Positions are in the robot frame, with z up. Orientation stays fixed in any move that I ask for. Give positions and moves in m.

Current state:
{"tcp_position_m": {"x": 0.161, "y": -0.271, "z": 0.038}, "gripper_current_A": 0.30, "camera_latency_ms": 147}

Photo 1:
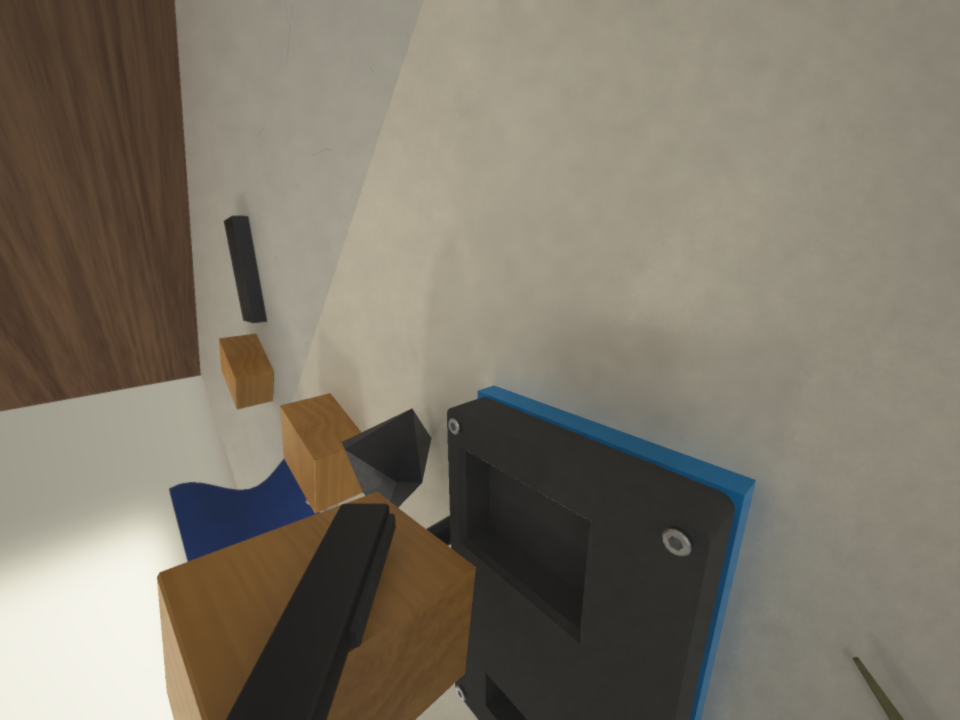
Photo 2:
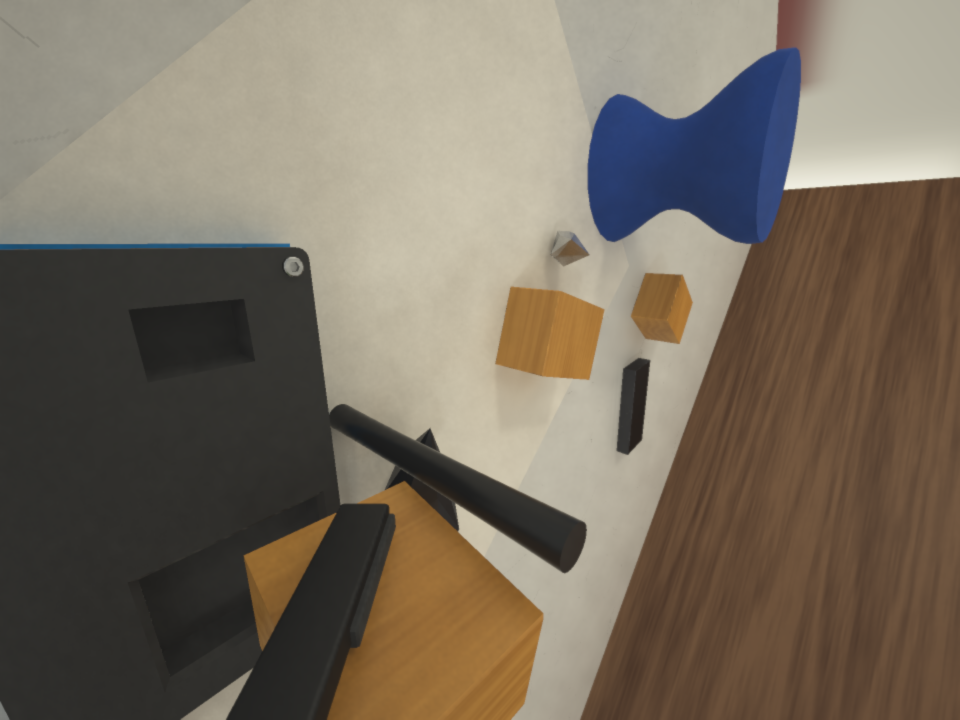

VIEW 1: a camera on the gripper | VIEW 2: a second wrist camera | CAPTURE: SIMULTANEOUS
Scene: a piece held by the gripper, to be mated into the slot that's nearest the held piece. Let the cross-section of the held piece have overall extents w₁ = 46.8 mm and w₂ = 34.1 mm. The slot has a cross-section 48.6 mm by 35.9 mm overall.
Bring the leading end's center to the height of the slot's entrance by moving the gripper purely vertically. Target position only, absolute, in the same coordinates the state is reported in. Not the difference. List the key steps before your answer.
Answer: Now at {"x": 0.161, "y": -0.271, "z": 0.038}
Move by {"x": 0.000, "y": 0.000, "z": -0.023}
x: 0.161 + 0.000 = 0.161
y: -0.271 + 0.000 = -0.271
z: 0.038 - 0.023 = 0.015
Answer: {"x": 0.161, "y": -0.271, "z": 0.015}
